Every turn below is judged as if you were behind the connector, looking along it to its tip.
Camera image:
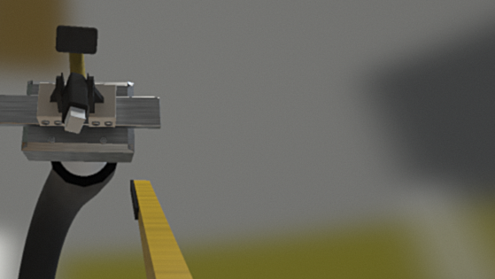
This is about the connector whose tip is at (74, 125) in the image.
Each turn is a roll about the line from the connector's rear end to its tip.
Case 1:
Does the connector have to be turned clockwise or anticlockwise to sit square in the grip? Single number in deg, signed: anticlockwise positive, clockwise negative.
-19
